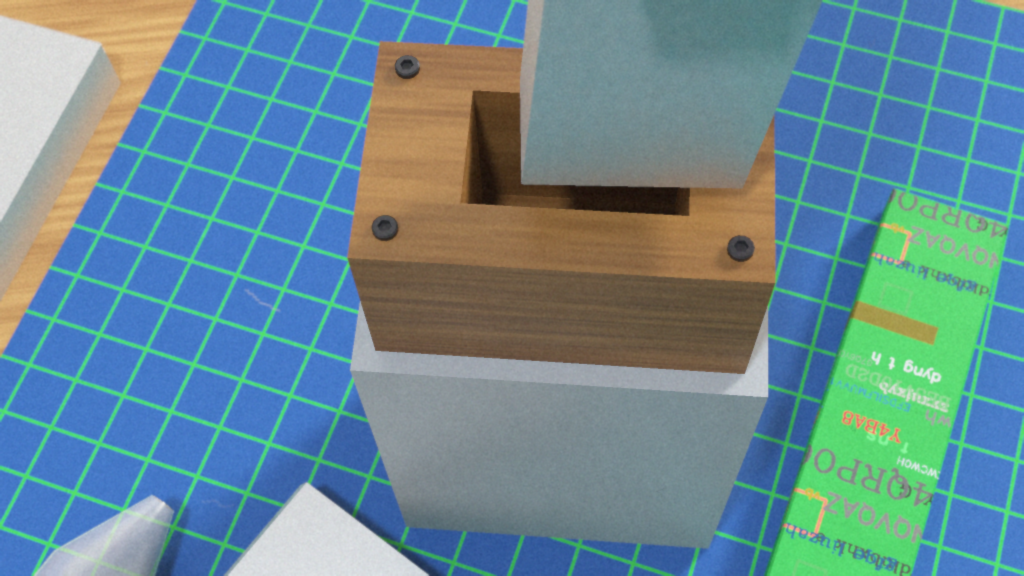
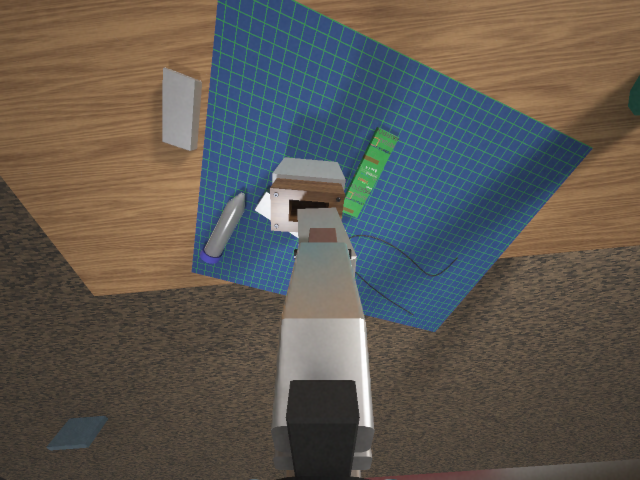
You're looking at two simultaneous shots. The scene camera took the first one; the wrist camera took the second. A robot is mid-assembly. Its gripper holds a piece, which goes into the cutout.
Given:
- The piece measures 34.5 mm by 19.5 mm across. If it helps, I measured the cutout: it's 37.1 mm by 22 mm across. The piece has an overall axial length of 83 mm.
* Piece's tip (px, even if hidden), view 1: (628, 136)
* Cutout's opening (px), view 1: (578, 151)
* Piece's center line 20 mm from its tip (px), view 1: (646, 64)
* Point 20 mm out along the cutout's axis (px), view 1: (580, 81)
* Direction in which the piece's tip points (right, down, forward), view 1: [-0.05, 0.43, 0.90]
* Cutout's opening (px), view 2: (308, 212)
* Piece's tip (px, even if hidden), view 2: (316, 217)
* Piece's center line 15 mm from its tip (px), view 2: (318, 224)
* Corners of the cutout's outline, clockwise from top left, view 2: (289, 199), (329, 202), (326, 224), (288, 221)
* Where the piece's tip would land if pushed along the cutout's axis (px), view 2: (316, 214)
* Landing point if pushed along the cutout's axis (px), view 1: (626, 162)

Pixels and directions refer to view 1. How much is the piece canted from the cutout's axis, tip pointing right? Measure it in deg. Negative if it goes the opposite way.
-5

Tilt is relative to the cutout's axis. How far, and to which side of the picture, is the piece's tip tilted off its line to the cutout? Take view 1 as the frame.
5° to the left

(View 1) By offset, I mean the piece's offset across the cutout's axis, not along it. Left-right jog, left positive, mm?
8.0 mm

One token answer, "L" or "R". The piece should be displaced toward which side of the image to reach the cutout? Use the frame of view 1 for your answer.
L

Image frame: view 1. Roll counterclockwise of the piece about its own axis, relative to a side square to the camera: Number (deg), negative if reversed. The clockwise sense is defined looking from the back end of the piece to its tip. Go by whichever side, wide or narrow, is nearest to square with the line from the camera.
15

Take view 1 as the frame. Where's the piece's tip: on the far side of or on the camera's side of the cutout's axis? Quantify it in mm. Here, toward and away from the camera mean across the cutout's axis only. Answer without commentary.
1.7 mm to the camera's side

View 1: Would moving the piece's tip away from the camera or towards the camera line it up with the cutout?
Away

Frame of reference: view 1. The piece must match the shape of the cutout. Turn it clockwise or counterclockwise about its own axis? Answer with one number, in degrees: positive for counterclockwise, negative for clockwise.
-5

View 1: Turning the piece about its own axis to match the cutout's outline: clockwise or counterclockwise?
Clockwise

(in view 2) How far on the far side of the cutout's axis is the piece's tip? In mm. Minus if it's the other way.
1.9

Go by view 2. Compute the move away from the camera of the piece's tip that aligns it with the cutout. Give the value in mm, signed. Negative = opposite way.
-1.9
